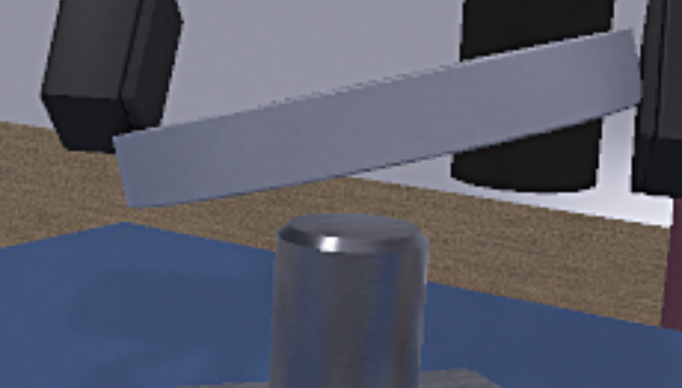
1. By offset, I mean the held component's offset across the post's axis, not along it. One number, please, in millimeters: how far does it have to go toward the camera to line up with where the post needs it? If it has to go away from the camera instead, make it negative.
-4.1 mm
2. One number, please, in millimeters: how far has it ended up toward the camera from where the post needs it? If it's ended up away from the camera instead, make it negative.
+4.1 mm
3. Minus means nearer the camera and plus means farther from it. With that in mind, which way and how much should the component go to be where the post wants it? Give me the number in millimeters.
+4.1 mm
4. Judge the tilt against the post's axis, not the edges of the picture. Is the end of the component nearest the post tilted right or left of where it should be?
right
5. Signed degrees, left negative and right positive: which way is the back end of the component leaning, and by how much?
-15°
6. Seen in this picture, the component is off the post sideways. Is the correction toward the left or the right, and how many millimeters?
Toward the left, 2.6 mm
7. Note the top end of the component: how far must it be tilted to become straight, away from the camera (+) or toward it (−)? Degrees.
-6°
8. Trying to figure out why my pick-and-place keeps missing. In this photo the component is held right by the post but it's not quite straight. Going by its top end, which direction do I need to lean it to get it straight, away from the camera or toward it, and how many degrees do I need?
Toward the camera, 6°
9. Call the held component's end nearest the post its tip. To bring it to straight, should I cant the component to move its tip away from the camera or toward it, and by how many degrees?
Tip away from the camera, 6°
